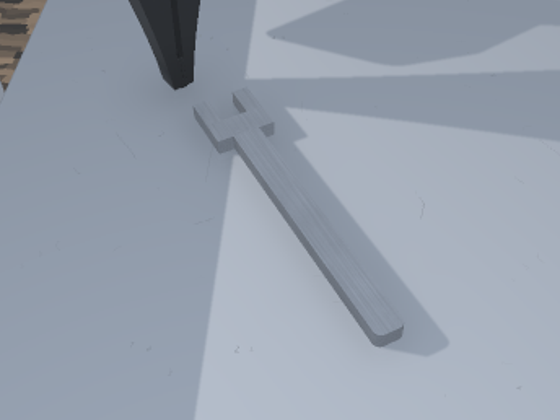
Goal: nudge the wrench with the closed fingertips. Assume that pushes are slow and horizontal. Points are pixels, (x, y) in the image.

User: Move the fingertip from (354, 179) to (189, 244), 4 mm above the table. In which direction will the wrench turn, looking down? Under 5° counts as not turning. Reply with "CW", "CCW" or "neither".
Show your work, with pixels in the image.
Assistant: In the image, it goes mostly left.
The center of mass is at (286, 193).
The push's line passes below the center of mass.
Pushing left, below the center of mass, turns it clockwise.
Answer: CW
